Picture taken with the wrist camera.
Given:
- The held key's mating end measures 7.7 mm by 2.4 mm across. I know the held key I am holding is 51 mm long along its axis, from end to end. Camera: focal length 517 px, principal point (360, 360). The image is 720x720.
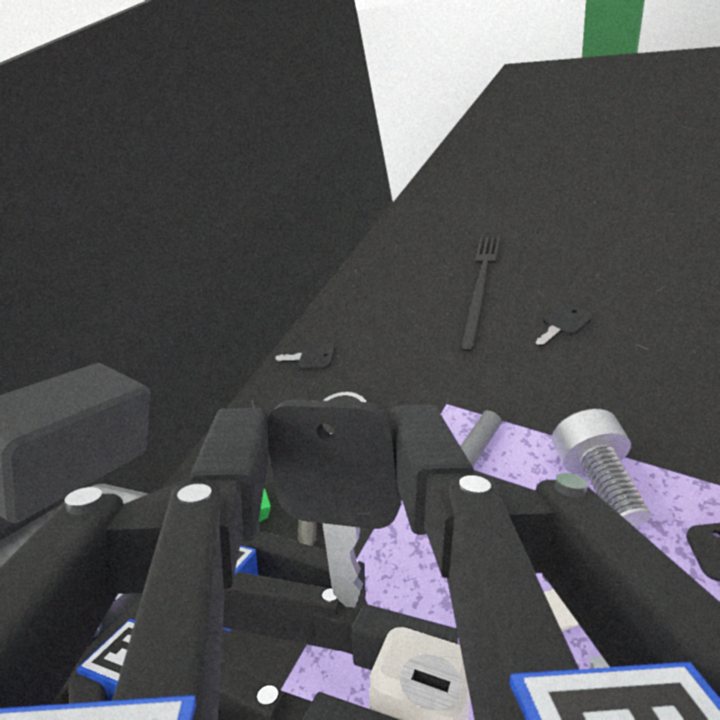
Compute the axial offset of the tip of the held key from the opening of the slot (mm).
11.6
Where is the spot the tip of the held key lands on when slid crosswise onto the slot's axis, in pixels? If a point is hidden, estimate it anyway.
(433, 639)
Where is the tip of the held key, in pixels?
(351, 603)
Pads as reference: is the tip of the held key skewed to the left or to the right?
right
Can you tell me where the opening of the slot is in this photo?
(430, 680)
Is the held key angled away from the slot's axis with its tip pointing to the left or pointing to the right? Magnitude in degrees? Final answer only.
7° right
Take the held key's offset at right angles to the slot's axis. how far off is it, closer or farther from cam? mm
farther, 8.5 mm
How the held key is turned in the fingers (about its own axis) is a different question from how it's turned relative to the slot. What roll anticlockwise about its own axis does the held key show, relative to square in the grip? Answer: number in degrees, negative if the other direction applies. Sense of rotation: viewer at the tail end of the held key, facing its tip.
-23
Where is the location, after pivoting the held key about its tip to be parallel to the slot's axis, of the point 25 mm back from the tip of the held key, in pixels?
(352, 510)
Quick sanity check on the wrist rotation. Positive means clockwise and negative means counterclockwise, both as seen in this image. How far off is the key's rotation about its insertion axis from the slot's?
-4°
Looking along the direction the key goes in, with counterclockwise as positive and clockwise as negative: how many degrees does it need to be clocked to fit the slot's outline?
-4°
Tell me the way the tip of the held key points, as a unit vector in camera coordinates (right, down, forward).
[0.10, 0.95, 0.31]
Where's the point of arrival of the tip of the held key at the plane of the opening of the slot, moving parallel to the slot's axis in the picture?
(351, 642)
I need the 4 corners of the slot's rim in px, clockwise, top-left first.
(414, 668), (450, 681), (447, 693), (410, 679)
